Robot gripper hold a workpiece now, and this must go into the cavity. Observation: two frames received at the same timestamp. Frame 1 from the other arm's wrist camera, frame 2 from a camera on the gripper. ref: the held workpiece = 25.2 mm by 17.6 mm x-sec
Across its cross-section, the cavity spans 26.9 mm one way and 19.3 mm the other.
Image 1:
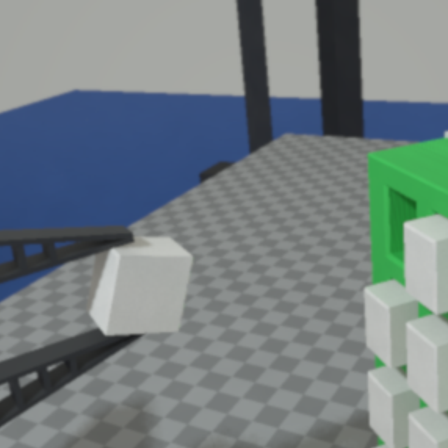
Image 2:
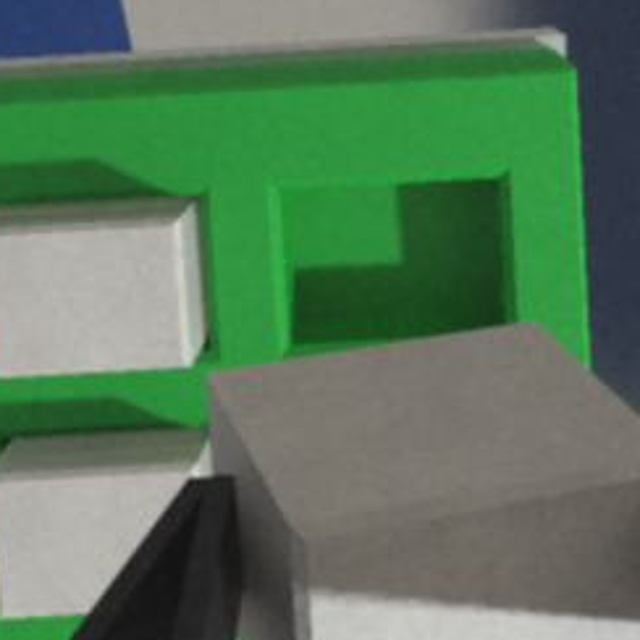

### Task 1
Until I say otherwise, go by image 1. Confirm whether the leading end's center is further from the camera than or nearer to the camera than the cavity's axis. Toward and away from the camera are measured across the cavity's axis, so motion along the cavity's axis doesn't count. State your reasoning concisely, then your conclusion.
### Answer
Leading end at x=176, y=283, cavity at x=400, y=230
Gap along the axis ≈ 83.2 mm
Pushed straight in, it lands at x=398, y=229
Its miss has a component of 1.7 px further from the camera
Scale that way ≈ 1.33 px/mm
Offset = 1.7 / 1.33 = 1.3 mm
So: further
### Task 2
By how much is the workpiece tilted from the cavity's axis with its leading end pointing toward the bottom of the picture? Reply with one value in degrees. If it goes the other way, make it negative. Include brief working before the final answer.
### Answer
Leading end at x=176, y=283
20 mm back along its center line: x=117, y=284
If it were straight, that would be at x=114, y=298
The difference has a component of 13.0 px toward the top of the picture
At about 3.23 px/mm, that's 13.0 / 3.23 = 4.0 mm
Its tail end leans asin(4.0 / 20) = 12° that way, so its leading end points toward the bottom of the picture
So: 12
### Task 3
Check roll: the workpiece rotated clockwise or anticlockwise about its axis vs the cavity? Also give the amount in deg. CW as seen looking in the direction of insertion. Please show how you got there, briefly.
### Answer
Across its leading end, its midline runs from x=169, y=317 to x=182, y=249
Matched to the cavity, that would run from x=169, y=317 to x=182, y=249
So it's rolled about 0°
So: 0 deg
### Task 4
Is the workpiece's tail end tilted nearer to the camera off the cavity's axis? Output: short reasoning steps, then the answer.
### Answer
If it were straight, the workpiece would be seen about 80° from end-on
It's seen about 63° from end-on
Its tail end leans 80 - 63 = 17° nearer to the camera, so its leading end points further from the camera
So: yes
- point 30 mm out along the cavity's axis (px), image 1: x=325, y=248
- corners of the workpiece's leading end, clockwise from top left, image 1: x=172, y=240, x=193, y=257, x=179, y=327, x=159, y=307
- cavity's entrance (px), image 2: x=393, y=263
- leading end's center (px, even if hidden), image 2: x=376, y=451
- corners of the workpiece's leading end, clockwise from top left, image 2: x=214, y=377, x=521, y=328, x=524, y=519, x=228, y=577
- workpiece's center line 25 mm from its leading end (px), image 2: x=496, y=619
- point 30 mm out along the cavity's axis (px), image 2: x=389, y=316
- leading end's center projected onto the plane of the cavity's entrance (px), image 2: x=392, y=252
